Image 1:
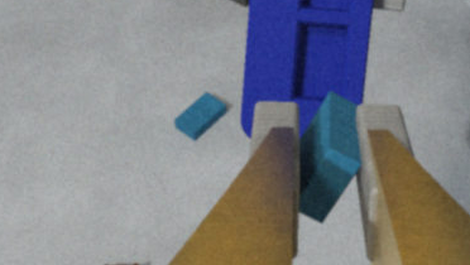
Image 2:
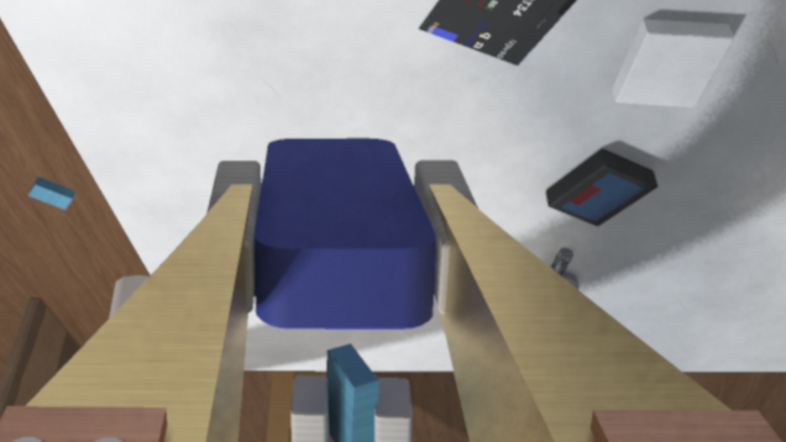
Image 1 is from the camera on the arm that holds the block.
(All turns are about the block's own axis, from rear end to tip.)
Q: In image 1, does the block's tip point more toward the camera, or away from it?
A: away

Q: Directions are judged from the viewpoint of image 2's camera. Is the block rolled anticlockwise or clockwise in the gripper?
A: anticlockwise

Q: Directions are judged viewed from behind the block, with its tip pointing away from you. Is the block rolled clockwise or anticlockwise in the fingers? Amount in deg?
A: 28° clockwise

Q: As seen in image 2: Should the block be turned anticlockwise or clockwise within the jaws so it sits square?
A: clockwise

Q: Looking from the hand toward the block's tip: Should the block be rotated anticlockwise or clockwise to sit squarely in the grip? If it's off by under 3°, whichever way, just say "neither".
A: anticlockwise
